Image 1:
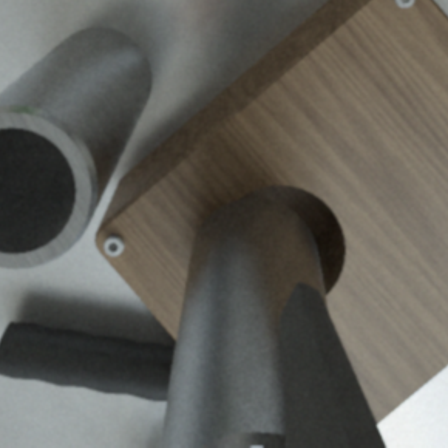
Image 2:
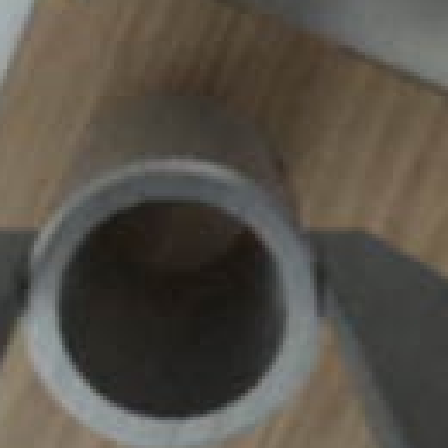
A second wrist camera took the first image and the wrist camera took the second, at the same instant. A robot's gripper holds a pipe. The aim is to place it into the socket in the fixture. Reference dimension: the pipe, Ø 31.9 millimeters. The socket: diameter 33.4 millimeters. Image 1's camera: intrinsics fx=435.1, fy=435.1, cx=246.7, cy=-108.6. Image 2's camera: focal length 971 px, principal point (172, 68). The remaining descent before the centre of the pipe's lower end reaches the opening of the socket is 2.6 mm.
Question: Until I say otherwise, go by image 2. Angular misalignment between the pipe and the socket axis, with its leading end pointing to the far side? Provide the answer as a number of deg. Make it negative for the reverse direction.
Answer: 0
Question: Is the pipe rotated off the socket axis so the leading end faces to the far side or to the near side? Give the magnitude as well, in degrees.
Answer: 0°
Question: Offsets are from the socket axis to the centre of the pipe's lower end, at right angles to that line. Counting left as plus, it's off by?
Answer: 3.4 mm
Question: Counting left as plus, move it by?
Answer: -3.4 mm
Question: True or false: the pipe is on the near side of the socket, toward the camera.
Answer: True
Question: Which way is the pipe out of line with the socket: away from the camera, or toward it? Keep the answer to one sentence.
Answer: It is out of line toward the camera.
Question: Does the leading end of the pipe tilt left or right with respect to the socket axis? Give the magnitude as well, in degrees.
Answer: 0°
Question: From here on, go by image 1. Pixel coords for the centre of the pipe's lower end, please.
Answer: (254, 261)
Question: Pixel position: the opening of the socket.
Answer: (280, 249)
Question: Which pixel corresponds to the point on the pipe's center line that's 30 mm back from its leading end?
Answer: (256, 404)
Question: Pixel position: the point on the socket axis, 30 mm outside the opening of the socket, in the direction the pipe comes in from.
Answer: (291, 384)
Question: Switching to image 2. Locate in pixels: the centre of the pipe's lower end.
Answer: (172, 193)
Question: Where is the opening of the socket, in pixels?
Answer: (195, 225)
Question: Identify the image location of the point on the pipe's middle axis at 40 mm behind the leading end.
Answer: (172, 286)
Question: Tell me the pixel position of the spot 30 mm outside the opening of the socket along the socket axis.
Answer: (201, 293)
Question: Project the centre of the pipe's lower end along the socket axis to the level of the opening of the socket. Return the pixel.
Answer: (172, 189)
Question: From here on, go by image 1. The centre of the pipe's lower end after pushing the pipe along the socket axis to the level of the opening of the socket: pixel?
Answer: (254, 252)
